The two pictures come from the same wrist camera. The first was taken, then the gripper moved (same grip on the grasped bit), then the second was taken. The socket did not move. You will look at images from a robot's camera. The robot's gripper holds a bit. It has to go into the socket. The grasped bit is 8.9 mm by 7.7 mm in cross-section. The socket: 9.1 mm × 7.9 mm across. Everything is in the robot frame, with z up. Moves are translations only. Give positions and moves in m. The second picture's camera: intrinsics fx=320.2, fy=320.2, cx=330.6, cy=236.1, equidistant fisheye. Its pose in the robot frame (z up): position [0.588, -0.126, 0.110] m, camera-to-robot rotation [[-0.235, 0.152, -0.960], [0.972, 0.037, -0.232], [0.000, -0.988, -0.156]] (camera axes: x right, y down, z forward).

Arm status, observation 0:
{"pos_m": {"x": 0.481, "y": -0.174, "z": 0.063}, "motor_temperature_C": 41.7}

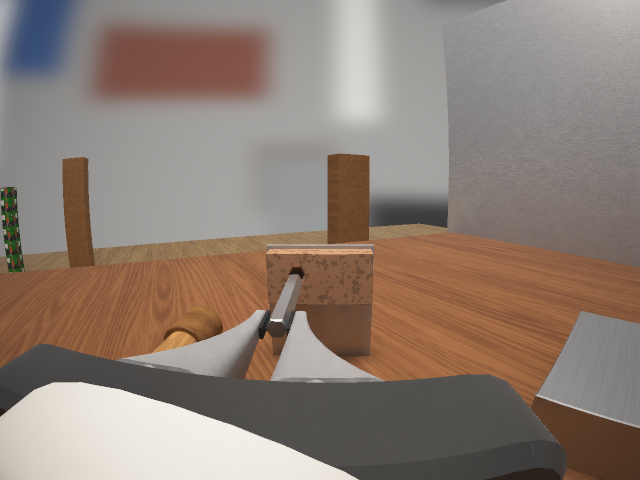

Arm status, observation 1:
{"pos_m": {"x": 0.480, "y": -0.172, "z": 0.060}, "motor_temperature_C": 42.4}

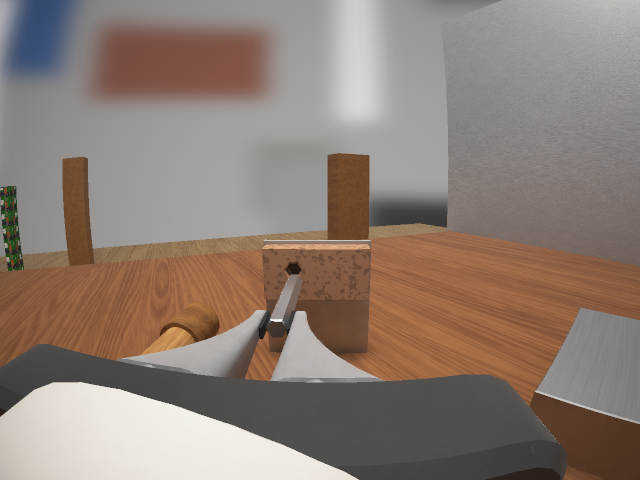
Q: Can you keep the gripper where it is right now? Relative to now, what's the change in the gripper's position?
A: {"x": 0.000, "y": 0.000, "z": 0.000}
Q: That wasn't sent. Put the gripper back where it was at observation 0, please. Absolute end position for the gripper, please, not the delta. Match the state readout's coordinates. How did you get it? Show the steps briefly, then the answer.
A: Now at {"x": 0.480, "y": -0.172, "z": 0.060}
Move by {"x": 0.001, "y": -0.002, "z": 0.003}
x: 0.480 + 0.001 = 0.481
y: -0.172 - 0.002 = -0.174
z: 0.060 + 0.003 = 0.063
So: {"x": 0.481, "y": -0.174, "z": 0.063}
